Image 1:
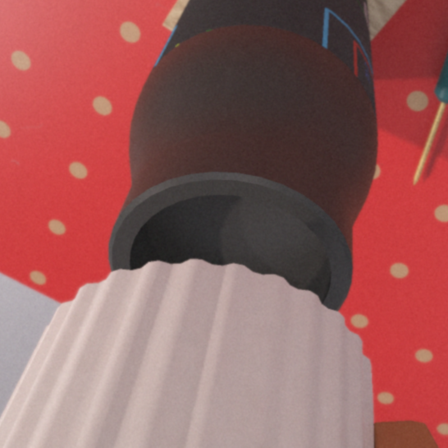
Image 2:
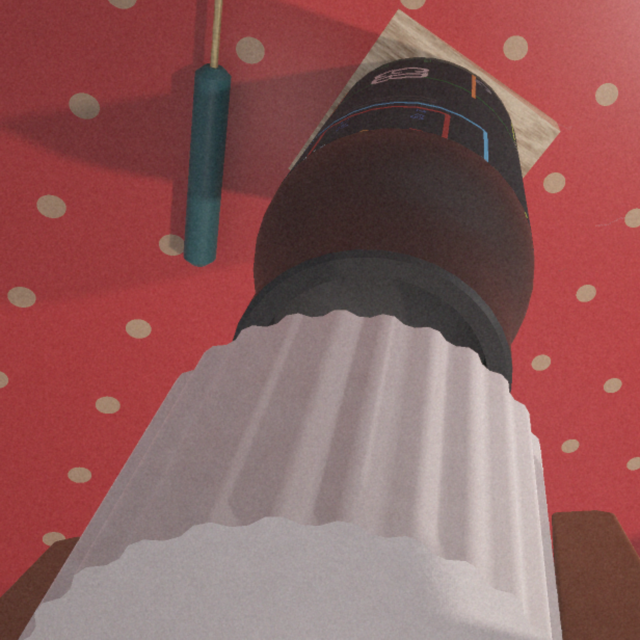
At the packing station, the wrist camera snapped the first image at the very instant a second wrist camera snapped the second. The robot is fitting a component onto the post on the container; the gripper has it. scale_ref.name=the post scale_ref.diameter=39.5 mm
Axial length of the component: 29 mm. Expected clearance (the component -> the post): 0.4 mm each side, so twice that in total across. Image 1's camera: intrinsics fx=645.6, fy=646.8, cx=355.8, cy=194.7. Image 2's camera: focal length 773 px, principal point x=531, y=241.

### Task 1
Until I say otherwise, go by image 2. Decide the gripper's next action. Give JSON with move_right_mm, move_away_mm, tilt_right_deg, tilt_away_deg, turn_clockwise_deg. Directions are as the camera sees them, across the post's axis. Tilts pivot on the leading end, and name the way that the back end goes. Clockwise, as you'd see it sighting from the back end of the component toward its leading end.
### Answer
{"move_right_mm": 0.0, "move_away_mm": 0.3, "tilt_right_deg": -1, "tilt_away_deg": -1, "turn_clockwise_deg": 0}
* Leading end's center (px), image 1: x=210, y=382
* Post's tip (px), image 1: x=231, y=274
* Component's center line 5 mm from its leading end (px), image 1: x=203, y=413
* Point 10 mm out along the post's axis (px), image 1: x=222, y=321
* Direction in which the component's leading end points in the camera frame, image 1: [-0.01, -0.58, 0.81]
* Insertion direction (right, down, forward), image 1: [-0.01, -0.60, 0.80]
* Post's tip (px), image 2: x=372, y=380
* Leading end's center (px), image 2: x=350, y=477
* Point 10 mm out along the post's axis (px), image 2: x=362, y=423
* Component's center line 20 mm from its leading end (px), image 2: x=318, y=628
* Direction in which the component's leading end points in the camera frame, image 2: [-0.07, -0.41, 0.91]
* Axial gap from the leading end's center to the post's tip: 20.8 mm
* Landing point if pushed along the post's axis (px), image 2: x=373, y=378
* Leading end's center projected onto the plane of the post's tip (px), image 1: x=231, y=275
